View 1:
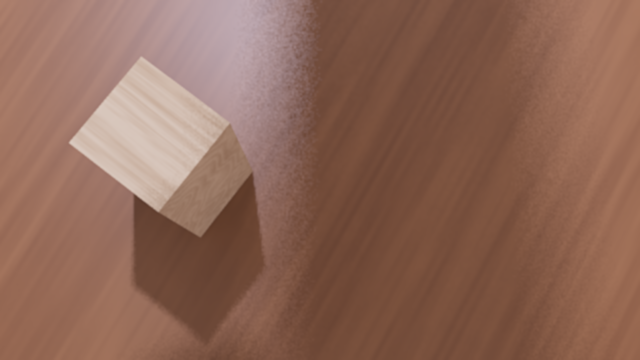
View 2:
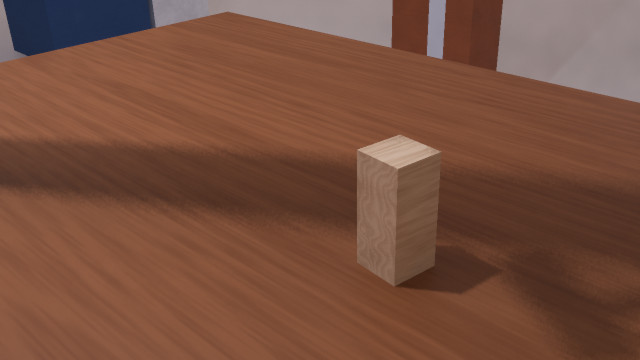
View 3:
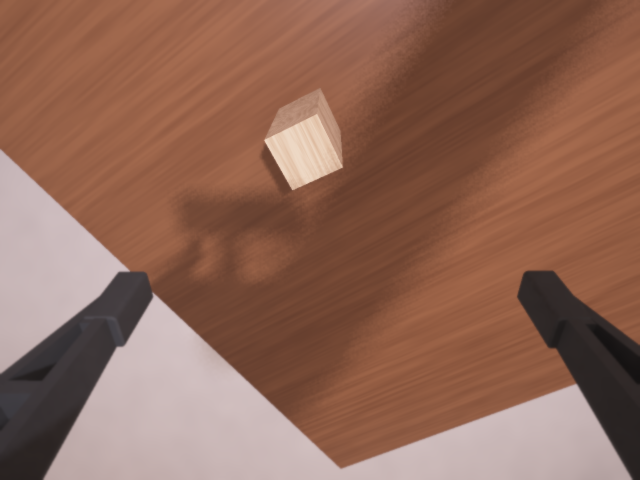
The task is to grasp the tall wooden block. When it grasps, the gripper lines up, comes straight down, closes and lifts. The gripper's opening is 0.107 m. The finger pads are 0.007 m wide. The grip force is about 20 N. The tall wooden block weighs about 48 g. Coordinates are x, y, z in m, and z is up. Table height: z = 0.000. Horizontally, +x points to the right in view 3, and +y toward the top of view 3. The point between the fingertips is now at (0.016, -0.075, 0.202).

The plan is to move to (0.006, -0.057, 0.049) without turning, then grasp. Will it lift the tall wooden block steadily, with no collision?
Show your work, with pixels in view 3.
Open fingertips: (225, 106) and (407, 103)
Their height above the table: 0.049 m
Way in: clear.
The fingers overlap it by 0.026 m from their tips.
They meet a corner or a slope.
That's too steep for friction to hold.
Answer: No.
